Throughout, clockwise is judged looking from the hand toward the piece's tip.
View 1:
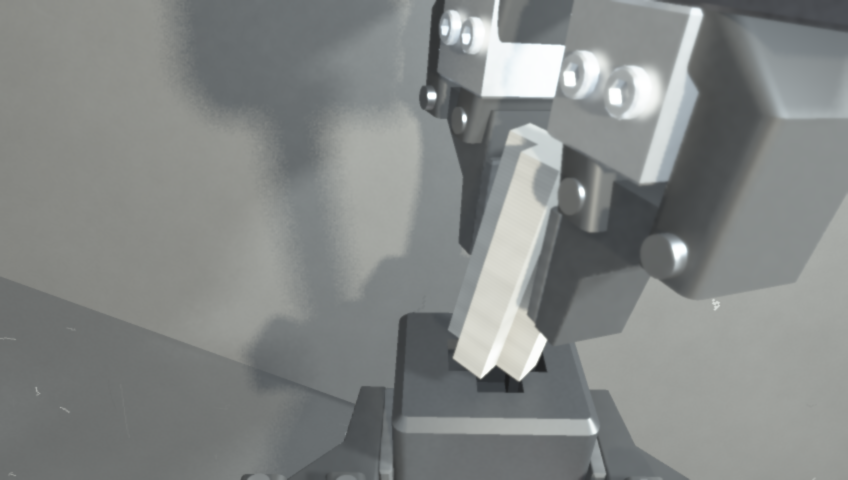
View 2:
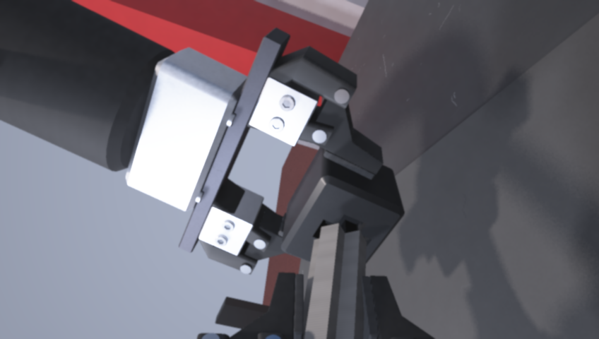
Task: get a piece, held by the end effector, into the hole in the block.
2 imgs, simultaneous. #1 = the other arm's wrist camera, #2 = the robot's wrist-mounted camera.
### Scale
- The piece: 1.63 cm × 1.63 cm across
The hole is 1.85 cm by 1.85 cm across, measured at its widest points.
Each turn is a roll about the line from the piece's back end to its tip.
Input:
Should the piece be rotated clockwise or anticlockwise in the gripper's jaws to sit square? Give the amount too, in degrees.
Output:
clockwise, 29°
